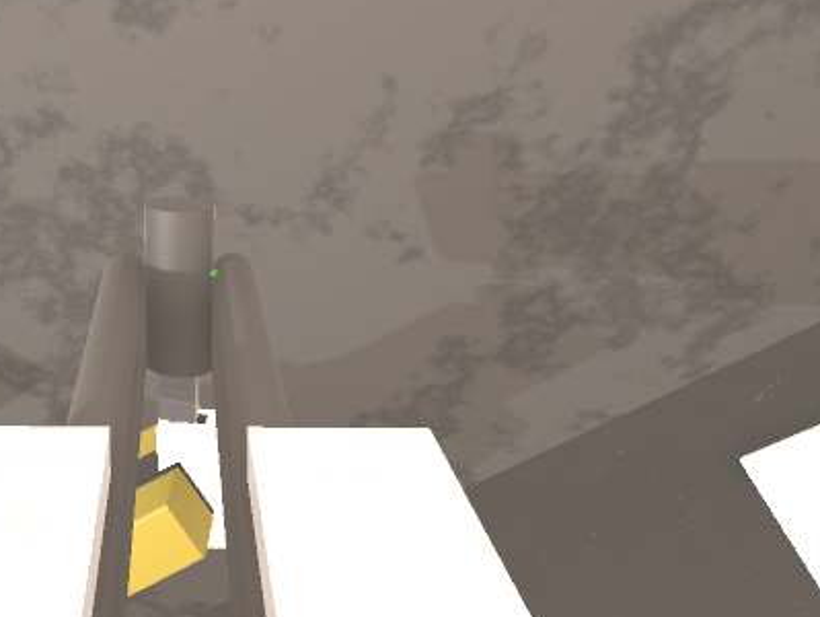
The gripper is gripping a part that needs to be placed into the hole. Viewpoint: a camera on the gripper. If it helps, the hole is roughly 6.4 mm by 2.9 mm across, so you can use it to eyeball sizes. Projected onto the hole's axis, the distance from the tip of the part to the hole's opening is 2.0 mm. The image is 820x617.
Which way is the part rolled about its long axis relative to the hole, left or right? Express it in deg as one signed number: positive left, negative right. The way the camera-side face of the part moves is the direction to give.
4
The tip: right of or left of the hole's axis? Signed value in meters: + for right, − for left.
-0.0016
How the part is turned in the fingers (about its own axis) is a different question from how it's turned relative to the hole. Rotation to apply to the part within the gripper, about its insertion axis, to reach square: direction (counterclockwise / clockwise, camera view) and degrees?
counterclockwise, 15°
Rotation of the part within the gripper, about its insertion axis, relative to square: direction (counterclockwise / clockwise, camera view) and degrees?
clockwise, 15°
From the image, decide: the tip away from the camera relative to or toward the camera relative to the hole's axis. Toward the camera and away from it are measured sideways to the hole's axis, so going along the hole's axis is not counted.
Toward
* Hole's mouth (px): (188, 418)
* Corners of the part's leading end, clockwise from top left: (163, 410), (198, 415), (194, 424), (159, 419)
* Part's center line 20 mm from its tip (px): (178, 305)
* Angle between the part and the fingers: 90 degrees
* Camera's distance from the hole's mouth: 14.6 cm
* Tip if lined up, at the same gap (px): (187, 407)
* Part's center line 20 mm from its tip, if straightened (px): (168, 305)
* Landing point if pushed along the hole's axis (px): (180, 428)
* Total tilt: 5 degrees
